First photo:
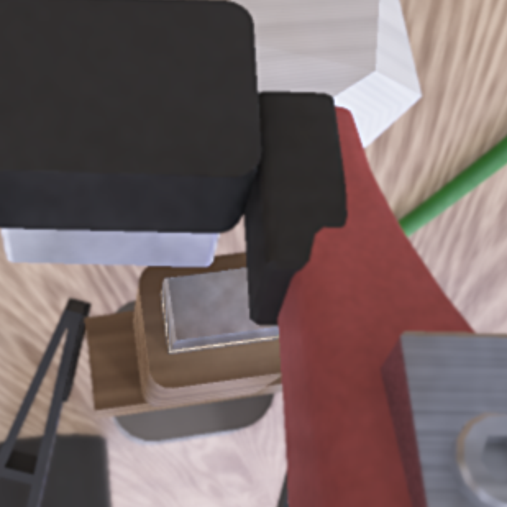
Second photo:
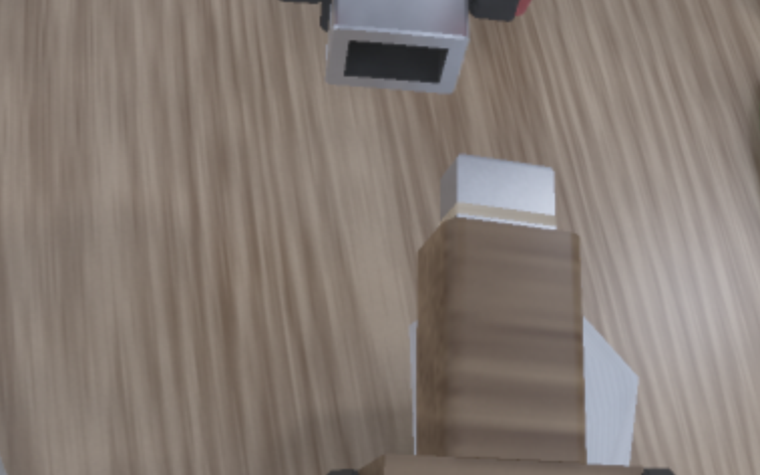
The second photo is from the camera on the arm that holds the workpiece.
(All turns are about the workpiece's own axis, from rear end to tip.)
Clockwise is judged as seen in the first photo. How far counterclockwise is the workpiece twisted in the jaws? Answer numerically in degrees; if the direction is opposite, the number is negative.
21
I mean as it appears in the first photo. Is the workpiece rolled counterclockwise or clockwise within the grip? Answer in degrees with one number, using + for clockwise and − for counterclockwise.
-21
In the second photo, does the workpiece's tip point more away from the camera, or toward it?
away
